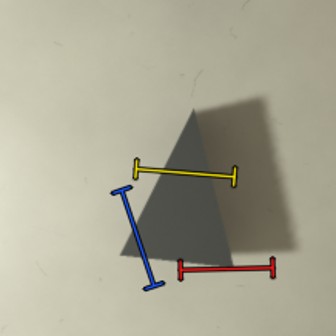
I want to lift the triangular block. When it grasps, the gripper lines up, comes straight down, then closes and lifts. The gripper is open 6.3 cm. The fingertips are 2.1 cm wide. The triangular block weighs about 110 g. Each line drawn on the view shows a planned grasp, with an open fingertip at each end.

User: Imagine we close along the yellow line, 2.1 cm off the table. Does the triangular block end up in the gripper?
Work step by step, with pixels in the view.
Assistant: Open fingertips: (136, 169) and (234, 176)
Way in: clear.
The fingers overlap it by 1.5 cm from their tips.
Width at the pads: 3.7 cm
Once gripped, the pads press on it about 20° from head-on.
Weight: about 110 g
Center of mass: (183, 208), 2.3 cm horizontally from the middle of where it's gripped
The pads can hold that.
Answer: Yes
